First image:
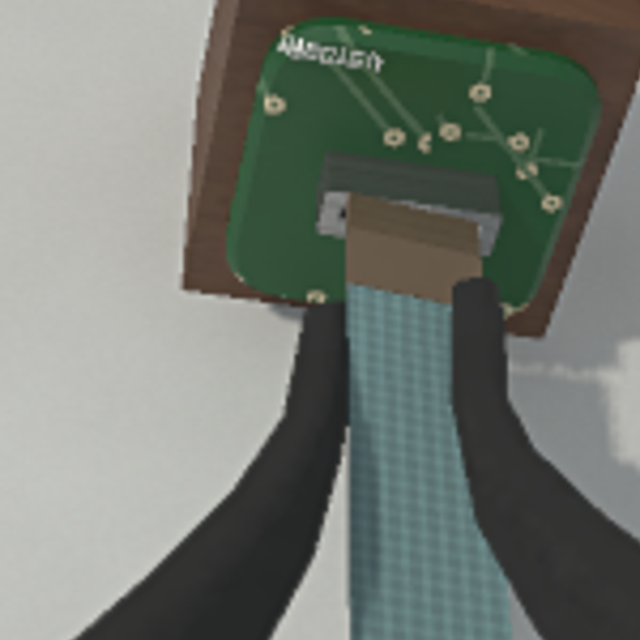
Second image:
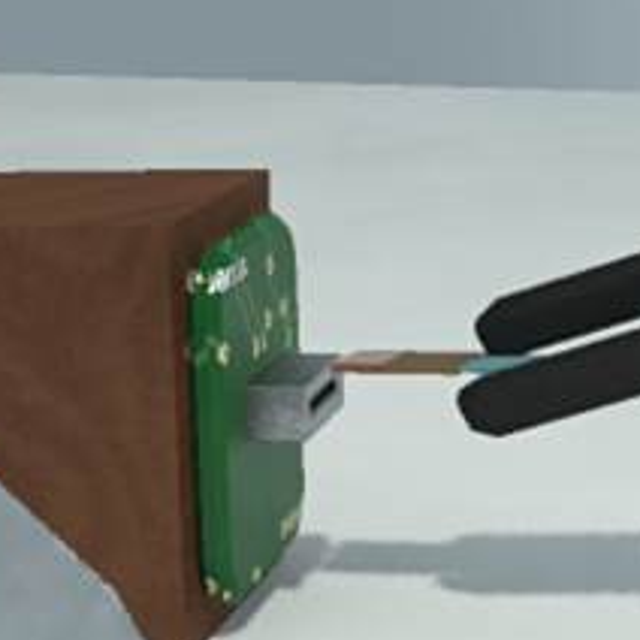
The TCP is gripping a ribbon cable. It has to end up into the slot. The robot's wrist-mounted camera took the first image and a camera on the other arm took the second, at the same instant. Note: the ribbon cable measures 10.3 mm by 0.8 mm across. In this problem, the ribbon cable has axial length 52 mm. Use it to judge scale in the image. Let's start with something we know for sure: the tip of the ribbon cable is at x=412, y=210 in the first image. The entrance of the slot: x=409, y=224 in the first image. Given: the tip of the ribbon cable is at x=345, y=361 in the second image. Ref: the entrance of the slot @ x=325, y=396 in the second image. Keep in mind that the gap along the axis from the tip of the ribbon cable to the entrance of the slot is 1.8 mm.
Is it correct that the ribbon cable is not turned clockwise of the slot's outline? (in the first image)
No

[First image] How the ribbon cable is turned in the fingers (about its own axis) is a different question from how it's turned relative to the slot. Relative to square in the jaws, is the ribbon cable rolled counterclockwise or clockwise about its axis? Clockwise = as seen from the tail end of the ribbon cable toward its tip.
clockwise

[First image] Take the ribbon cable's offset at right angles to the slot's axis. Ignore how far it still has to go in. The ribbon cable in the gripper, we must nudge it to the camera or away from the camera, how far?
Away from the camera, 3.0 mm.

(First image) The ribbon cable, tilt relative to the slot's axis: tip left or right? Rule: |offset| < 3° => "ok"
ok
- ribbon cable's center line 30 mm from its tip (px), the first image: x=425, y=513
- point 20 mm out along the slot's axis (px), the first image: x=420, y=411
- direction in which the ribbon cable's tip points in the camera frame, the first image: [-0.05, -0.58, 0.81]
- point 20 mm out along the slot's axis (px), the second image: x=577, y=399
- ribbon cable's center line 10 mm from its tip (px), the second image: x=470, y=363
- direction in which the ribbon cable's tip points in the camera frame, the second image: [-0.95, -0.02, 0.30]
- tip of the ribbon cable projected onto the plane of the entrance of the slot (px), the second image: x=322, y=361
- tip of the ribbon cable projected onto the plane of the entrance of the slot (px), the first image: x=411, y=195

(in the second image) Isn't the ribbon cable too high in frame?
Yes

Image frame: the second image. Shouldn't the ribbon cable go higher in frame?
No
